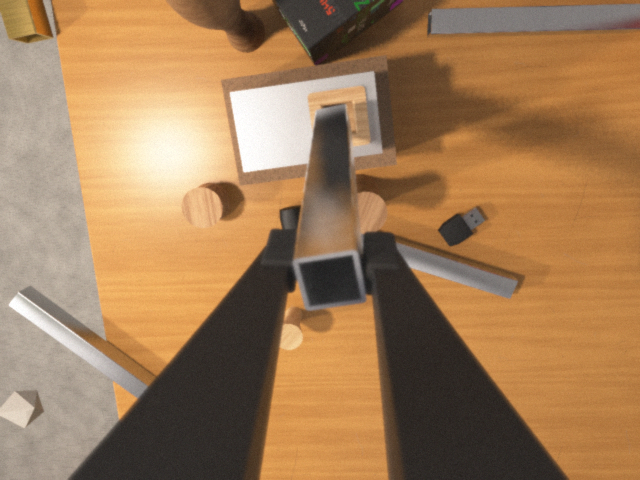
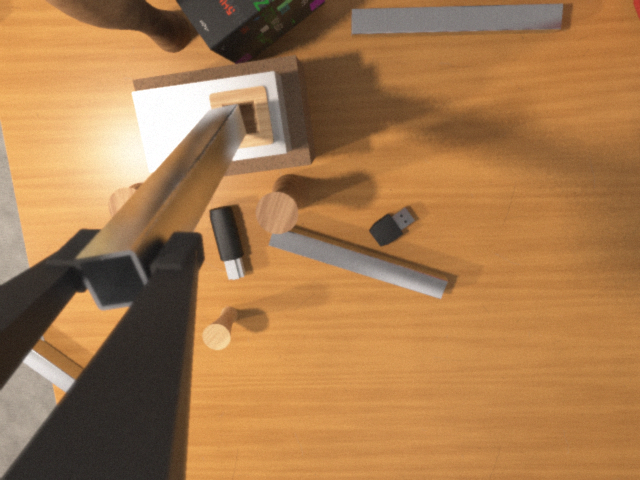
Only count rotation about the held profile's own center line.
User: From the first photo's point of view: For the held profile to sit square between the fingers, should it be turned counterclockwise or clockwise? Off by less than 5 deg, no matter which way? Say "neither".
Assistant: Clockwise
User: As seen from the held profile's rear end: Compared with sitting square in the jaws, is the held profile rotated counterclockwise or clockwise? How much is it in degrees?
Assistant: 12 deg counterclockwise
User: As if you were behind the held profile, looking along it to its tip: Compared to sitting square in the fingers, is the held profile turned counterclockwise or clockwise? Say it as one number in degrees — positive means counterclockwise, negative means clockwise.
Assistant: 12
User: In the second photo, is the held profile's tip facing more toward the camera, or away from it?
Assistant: Away
